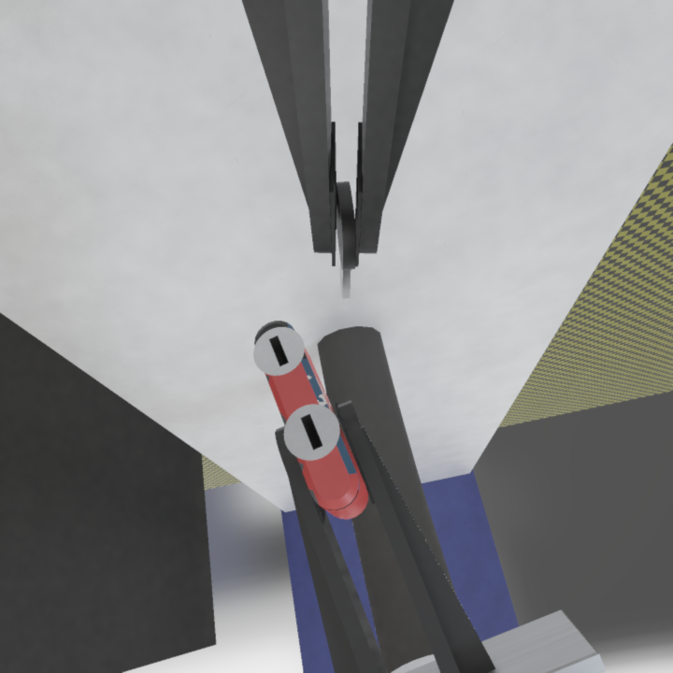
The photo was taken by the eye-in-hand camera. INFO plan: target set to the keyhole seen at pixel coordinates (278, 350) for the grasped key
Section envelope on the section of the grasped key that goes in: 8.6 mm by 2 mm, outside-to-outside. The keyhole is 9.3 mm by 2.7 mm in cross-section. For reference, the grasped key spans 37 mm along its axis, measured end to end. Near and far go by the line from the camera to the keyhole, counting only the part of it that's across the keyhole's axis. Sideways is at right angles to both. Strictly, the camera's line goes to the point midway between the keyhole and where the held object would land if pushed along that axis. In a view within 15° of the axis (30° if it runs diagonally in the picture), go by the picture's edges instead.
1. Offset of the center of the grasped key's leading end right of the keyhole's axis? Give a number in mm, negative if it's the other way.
+24
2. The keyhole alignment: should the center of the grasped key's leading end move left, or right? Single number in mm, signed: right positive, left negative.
-24
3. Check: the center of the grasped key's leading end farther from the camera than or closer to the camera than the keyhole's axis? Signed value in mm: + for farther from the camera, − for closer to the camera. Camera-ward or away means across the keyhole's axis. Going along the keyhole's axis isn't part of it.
+8
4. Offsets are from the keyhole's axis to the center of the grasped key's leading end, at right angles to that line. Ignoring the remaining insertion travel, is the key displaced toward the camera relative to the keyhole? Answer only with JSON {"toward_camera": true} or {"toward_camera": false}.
{"toward_camera": false}
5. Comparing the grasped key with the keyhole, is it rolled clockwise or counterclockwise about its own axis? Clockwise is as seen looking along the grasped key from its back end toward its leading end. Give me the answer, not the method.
Clockwise
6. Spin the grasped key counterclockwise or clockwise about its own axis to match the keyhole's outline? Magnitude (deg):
Counterclockwise, 17 degrees
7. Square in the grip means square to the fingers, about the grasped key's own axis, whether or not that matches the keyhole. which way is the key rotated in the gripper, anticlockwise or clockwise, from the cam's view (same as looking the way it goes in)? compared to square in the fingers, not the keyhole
anticlockwise
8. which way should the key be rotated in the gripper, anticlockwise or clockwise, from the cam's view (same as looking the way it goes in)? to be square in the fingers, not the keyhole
clockwise
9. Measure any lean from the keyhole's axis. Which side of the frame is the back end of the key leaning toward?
Right
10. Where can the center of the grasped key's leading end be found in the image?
(344, 291)
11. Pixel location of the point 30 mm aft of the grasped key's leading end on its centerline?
(345, 220)
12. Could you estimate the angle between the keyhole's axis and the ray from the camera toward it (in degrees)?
29 degrees
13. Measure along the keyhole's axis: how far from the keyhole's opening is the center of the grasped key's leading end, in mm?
0 mm
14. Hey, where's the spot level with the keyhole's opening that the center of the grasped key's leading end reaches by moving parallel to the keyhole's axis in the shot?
(344, 292)
